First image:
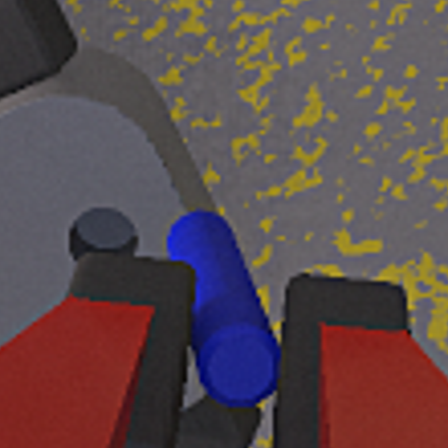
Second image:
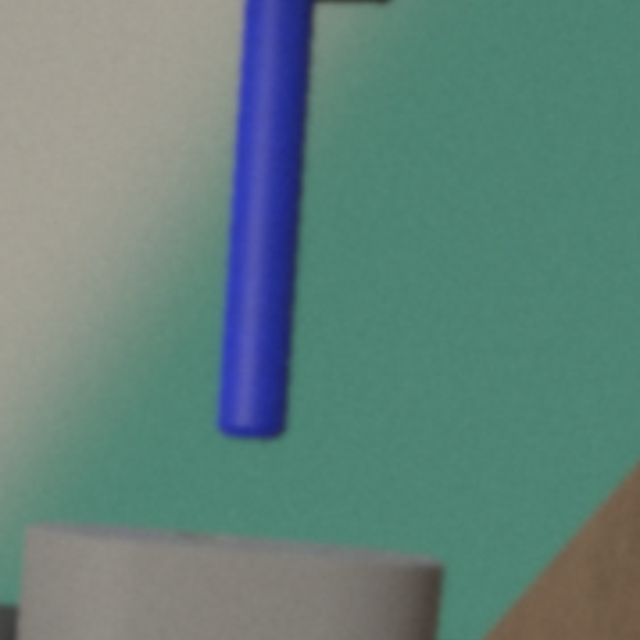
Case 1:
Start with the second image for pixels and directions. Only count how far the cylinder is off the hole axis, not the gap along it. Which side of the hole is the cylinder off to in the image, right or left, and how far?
Right, 1.9 mm
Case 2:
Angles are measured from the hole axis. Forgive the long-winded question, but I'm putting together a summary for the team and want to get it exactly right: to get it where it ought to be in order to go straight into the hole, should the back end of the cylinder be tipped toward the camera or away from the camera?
Toward
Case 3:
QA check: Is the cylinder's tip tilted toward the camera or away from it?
The tip is tilted 4° toward the camera.
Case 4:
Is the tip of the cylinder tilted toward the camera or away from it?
toward
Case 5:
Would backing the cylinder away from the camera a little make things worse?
Yes
